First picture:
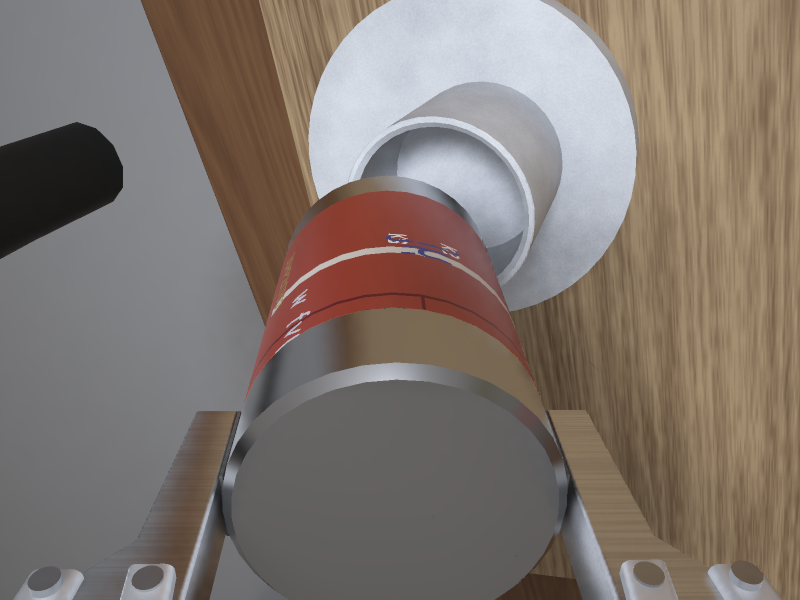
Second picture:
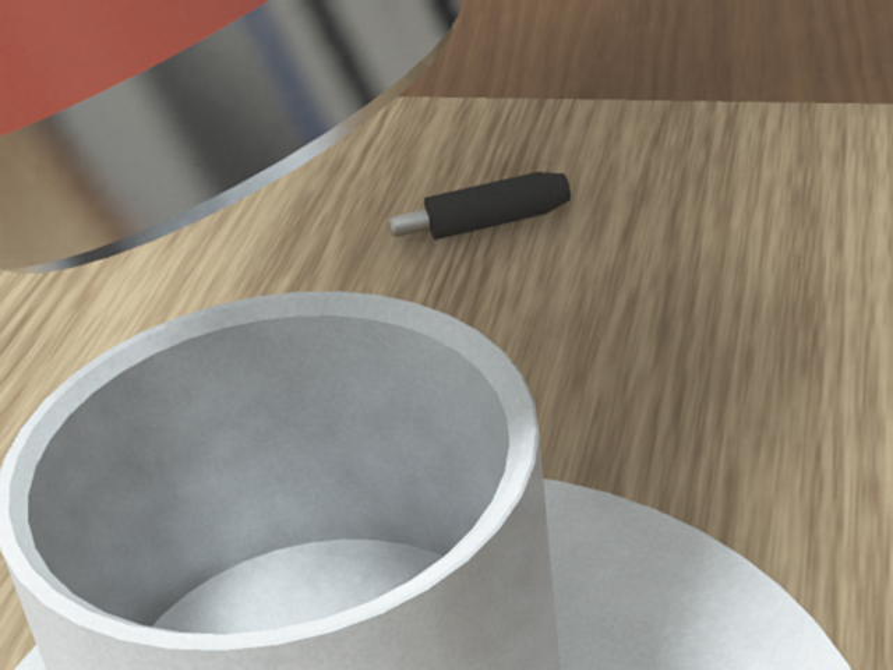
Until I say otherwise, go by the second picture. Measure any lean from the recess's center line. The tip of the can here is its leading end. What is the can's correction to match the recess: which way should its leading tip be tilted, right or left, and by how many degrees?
Left, 17 degrees
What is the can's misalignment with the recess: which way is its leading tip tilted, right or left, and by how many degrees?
Right, 17 degrees
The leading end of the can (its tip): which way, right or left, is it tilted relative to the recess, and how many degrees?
Right, 17°
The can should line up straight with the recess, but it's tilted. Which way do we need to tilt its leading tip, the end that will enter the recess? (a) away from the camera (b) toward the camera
a
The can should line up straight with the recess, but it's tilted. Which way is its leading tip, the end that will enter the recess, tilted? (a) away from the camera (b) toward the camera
b
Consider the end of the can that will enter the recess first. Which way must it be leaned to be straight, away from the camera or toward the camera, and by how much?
Away from the camera, 13°
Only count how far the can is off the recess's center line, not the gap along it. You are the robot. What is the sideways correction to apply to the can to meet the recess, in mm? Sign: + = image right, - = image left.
-3 mm
